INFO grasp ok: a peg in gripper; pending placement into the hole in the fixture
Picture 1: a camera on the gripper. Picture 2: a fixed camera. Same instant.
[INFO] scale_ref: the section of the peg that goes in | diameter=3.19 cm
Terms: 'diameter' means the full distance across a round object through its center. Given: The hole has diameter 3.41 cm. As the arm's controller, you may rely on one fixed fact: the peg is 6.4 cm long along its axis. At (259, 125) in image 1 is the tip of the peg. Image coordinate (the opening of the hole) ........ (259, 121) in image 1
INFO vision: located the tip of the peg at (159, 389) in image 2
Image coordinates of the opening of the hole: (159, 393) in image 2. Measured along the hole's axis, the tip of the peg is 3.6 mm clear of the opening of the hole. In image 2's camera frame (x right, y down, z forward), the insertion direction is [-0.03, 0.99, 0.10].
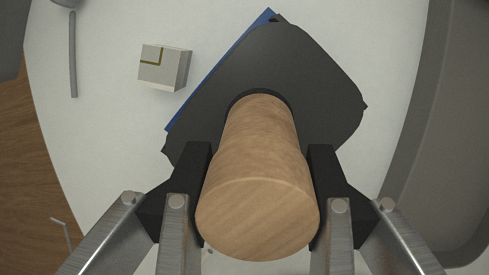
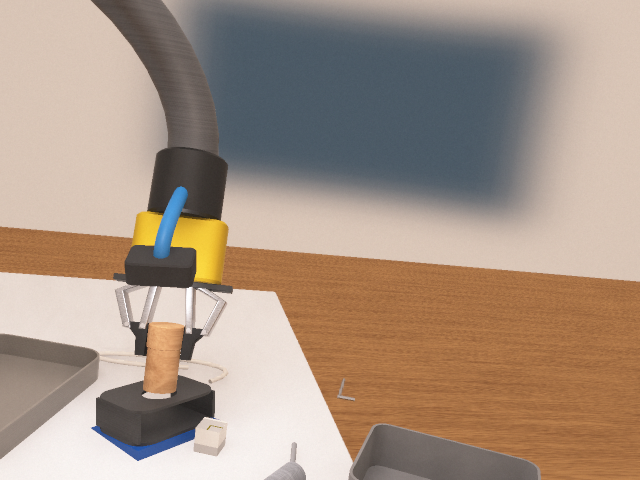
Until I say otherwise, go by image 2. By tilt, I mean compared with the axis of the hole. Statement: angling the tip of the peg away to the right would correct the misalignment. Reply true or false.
true

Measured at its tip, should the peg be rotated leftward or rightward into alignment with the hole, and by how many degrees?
Rightward, 6°

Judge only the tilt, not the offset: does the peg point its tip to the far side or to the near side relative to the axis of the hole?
Near side

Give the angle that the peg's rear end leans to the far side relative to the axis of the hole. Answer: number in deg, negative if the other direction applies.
+4
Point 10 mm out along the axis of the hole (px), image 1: (261, 129)
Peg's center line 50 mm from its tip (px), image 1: (258, 195)
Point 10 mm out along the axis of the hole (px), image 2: (159, 383)
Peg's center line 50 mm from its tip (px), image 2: (165, 338)
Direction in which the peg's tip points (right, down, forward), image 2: [-0.12, 0.99, 0.01]
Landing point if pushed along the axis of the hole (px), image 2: (159, 392)
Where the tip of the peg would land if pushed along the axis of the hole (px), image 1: (259, 122)
